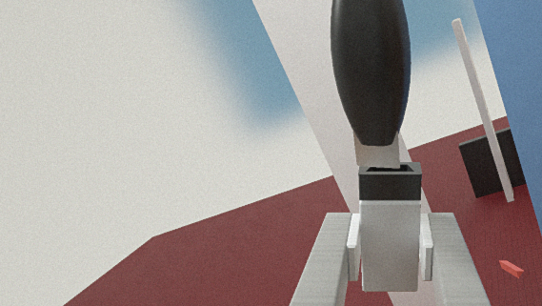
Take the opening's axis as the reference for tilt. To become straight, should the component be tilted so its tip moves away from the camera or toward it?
It should be tilted so its tip moves toward the camera.

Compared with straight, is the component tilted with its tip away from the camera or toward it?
It's tilted with its tip away from the camera.

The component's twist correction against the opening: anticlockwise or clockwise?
The twist correction is anticlockwise.

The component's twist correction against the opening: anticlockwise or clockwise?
The twist correction is anticlockwise.

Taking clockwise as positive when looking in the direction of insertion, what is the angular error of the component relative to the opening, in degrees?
16°

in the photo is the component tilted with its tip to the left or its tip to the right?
right

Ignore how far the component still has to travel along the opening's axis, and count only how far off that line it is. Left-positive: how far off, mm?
2 mm

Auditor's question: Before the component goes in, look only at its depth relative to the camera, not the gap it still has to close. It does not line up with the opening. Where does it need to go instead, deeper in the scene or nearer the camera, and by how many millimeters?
Deeper in the scene, 4 mm

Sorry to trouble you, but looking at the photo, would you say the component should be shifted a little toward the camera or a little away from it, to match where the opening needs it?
away

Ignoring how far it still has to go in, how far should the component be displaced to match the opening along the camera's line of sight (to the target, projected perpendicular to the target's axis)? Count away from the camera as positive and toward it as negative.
+4 mm
